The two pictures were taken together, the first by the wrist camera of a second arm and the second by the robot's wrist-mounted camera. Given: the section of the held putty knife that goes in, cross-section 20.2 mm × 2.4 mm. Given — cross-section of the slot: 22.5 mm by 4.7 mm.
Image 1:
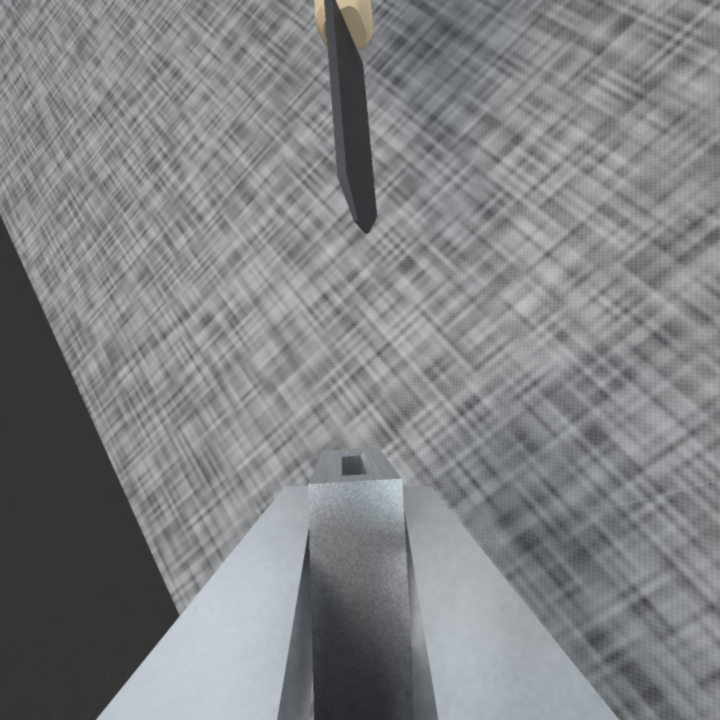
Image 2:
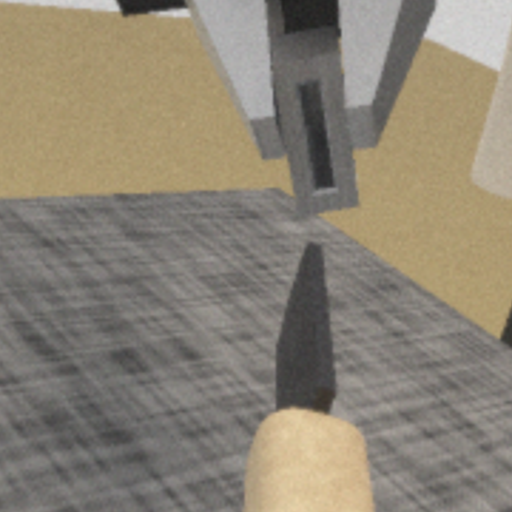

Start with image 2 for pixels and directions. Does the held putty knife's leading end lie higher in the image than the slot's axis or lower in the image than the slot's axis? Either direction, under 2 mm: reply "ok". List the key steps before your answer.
Tip at (297, 279), slot at (317, 138)
Gap along the axis ≈ 57.0 mm
Pushed straight in, it lands at (302, 186)
Its miss has a component of 47.8 px down in the image
Scale that way ≈ 4.61 px/mm
Offset = 47.8 / 4.61 = 10.4 mm
So: lower
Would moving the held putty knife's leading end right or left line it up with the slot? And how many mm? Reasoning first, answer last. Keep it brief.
Tip at (297, 279), slot at (317, 138)
Gap along the axis ≈ 57.0 mm
Pushed straight in, it lands at (302, 186)
Its miss has a component of 14.8 px left
Scale that way ≈ 4.36 px/mm
Offset = 14.8 / 4.36 = 3.4 mm
So: right, 3.4 mm
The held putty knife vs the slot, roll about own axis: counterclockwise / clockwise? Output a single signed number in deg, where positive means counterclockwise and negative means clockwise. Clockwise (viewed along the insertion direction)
-27
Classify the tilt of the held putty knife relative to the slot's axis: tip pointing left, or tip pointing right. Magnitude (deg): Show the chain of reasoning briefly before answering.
Tip at (297, 279)
50 mm back along its center line: (303, 417)
If it were straight, that would be at (290, 413)
The difference has a component of 12.8 px right
At about 7.03 px/mm, that's 12.8 / 7.03 = 1.8 mm
Its back end leans asin(1.8 / 50) = 2° that way, so its tip points left
So: left, 2°
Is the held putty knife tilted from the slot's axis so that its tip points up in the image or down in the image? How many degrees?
up, 1°
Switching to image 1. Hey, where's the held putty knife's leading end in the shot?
(361, 227)
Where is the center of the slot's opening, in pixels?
(352, 461)
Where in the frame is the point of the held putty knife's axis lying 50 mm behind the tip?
(347, 61)
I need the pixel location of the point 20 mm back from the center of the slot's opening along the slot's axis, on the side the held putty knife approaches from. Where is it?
(348, 366)
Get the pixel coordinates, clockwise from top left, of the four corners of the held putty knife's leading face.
(353, 221), (358, 219), (369, 232), (365, 234)
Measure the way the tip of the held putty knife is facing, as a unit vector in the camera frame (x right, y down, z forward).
[0.08, 0.99, -0.14]
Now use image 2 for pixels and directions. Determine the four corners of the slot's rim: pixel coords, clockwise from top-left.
(298, 86), (319, 82), (335, 188), (315, 191)
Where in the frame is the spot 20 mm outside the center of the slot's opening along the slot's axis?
(317, 163)
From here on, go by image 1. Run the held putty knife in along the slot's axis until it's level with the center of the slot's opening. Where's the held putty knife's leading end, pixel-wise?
(372, 452)
